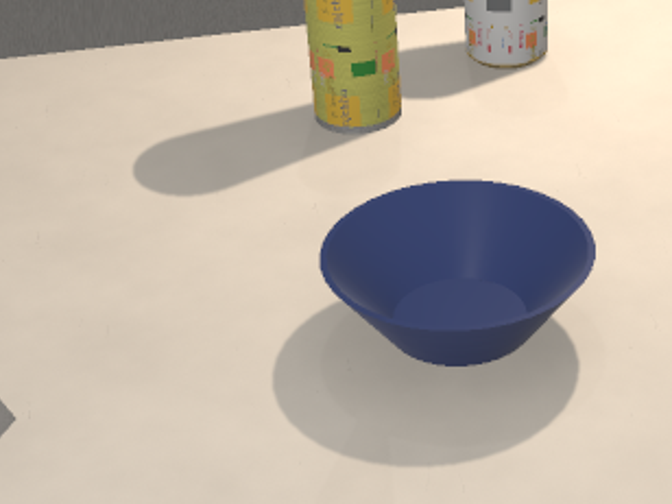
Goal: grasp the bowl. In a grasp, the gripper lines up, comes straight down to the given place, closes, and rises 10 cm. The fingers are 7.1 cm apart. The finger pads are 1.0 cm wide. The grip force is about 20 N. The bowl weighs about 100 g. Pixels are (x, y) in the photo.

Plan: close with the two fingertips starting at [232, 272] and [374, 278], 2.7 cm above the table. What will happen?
It swings in the fingers, since they grip too far from its center of mass.
